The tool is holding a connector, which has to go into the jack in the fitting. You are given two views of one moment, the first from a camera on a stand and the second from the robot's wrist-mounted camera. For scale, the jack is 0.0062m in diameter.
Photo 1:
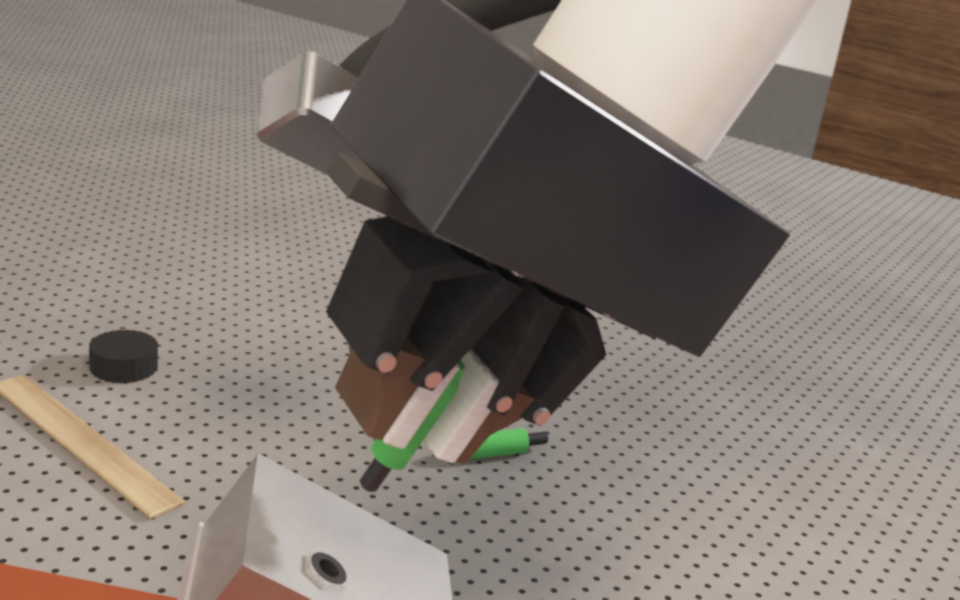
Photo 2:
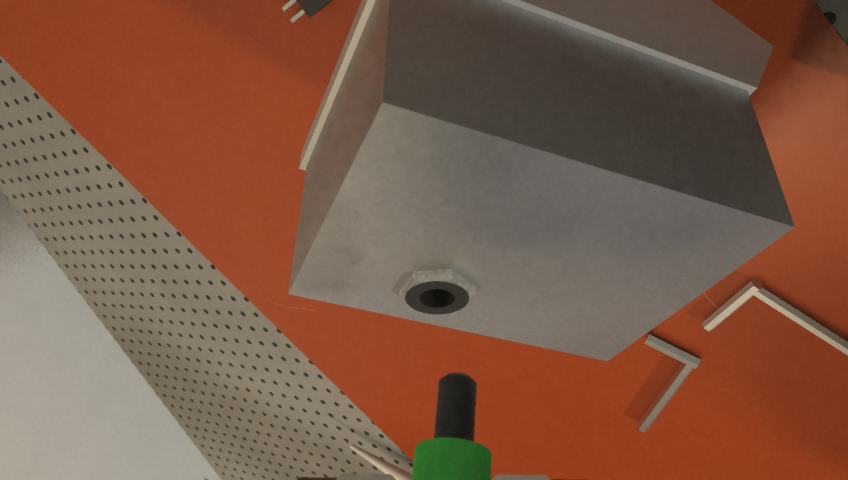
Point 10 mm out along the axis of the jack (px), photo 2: (436, 350)
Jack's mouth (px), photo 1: (328, 568)
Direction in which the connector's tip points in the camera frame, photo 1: [-0.53, 0.78, 0.32]
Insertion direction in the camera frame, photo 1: [-0.59, 0.75, 0.29]
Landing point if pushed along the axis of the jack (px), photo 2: (456, 262)
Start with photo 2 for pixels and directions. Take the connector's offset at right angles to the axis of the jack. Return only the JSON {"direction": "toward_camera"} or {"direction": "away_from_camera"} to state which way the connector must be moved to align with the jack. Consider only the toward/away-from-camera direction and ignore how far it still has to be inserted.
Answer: {"direction": "away_from_camera"}
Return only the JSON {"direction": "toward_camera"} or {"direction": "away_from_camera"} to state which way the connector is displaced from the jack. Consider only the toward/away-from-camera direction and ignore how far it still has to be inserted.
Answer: {"direction": "toward_camera"}
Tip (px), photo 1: (367, 486)
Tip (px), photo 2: (458, 378)
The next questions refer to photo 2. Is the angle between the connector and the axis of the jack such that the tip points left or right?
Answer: Right
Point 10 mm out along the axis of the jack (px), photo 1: (350, 541)
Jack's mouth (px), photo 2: (437, 298)
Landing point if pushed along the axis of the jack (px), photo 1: (325, 539)
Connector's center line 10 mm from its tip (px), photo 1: (386, 459)
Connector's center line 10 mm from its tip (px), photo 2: (453, 445)
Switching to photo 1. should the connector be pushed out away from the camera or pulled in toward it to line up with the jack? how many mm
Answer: pulled in toward the camera, 10.0 mm
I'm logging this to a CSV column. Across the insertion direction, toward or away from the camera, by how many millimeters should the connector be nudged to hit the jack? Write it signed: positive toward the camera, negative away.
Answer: 10.0
